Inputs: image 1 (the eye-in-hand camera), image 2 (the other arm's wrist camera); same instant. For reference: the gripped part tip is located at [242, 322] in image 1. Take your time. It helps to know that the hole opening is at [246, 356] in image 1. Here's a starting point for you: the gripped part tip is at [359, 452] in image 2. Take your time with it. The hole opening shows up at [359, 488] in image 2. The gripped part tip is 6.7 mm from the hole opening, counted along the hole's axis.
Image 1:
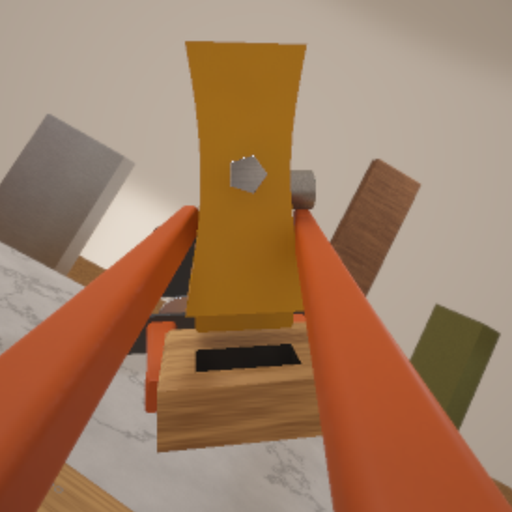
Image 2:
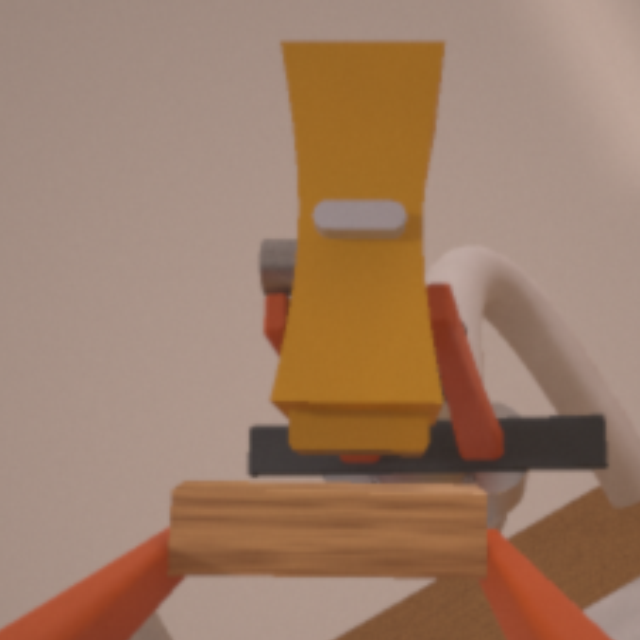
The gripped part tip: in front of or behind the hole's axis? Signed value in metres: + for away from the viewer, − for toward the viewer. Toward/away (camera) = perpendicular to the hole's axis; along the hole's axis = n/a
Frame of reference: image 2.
-0.007
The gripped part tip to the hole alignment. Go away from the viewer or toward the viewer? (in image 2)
Away
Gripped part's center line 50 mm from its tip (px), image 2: [363, 208]
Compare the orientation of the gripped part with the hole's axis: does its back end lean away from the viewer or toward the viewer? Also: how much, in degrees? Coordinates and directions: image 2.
0 degrees
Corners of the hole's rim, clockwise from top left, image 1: [194, 350], [291, 343], [302, 364], [195, 372]
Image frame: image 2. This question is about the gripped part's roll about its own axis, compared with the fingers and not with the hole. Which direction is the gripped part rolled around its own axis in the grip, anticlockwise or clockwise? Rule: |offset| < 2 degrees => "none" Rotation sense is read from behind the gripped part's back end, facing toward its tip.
Anticlockwise
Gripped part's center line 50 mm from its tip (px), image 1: [242, 145]
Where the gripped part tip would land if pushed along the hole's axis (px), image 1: [243, 346]
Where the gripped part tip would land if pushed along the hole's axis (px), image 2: [359, 486]
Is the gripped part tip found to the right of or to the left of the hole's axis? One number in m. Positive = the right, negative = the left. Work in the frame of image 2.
0.000
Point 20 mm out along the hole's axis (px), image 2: [360, 392]
